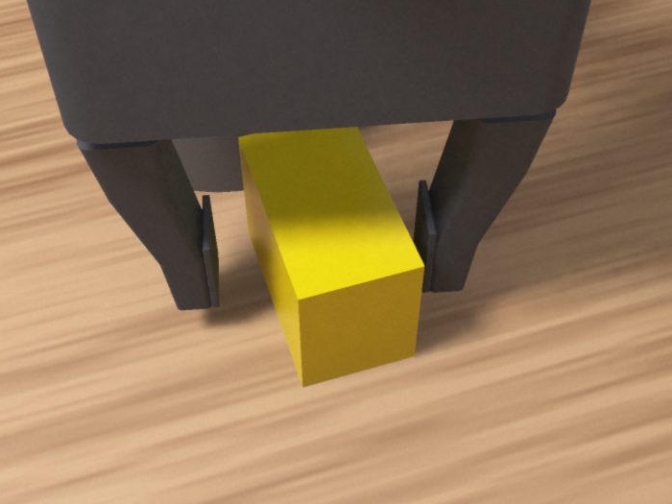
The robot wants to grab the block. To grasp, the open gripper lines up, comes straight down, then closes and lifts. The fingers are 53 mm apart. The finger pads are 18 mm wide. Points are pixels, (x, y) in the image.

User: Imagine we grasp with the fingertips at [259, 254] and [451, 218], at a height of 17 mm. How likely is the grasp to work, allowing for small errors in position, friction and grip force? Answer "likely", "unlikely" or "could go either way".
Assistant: could go either way
